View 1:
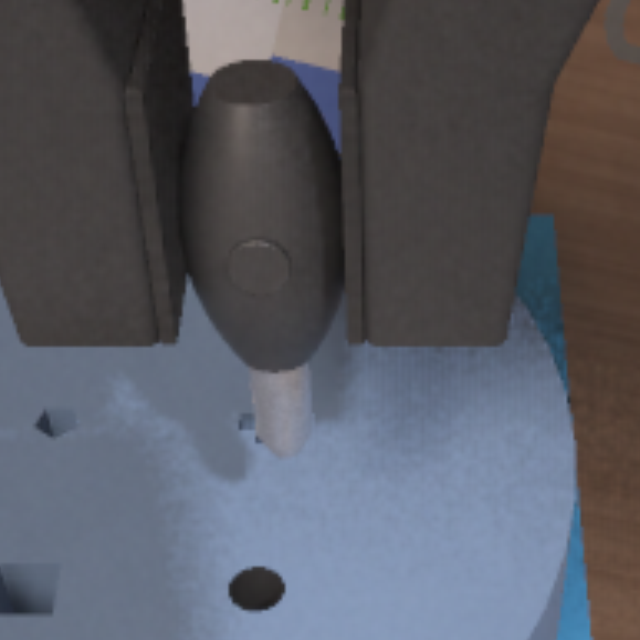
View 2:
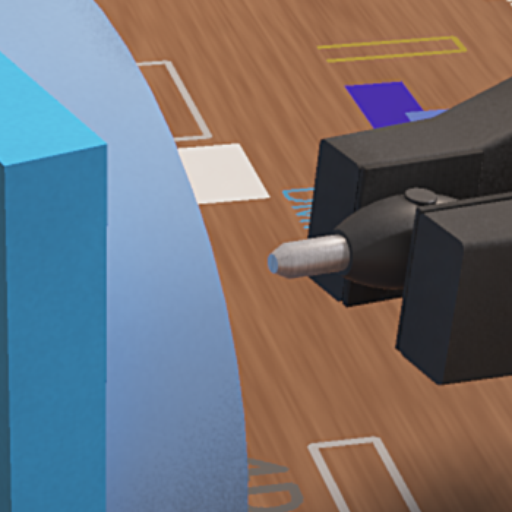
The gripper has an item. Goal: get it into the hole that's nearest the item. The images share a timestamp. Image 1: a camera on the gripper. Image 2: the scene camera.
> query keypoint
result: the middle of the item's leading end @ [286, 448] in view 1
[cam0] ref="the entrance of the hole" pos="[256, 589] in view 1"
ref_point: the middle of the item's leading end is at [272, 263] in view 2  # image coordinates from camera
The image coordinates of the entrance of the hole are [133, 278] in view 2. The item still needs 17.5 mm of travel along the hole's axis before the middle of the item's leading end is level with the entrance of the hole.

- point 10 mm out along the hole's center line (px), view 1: [247, 513]
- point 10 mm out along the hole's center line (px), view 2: [205, 261]
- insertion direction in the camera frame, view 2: [-0.88, 0.23, -0.42]
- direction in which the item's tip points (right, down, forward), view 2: [-0.87, 0.16, -0.48]
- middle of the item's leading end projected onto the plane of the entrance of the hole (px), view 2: [147, 294]
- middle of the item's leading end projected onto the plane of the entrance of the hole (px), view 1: [298, 586]
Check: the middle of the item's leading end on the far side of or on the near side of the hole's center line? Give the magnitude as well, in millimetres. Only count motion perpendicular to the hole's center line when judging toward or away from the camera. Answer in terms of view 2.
near side, 3 mm
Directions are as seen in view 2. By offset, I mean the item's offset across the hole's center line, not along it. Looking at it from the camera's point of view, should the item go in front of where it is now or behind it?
behind
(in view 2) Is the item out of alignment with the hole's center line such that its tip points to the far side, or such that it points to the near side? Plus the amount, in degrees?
near side, 3°
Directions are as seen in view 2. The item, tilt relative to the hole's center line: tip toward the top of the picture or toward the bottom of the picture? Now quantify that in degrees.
up, 4°
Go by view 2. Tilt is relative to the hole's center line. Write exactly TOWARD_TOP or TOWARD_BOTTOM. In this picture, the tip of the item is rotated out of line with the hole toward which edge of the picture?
TOWARD_TOP
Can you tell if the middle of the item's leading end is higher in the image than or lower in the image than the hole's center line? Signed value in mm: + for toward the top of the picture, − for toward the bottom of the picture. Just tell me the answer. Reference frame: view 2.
-2
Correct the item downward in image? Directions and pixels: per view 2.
No
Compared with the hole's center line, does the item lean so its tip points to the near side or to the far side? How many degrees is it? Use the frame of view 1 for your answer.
near side, 5°
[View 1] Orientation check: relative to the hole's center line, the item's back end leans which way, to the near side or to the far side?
far side
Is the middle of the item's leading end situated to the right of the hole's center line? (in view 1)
yes
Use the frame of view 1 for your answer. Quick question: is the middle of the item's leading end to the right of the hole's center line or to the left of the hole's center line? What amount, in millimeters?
right, 4 mm
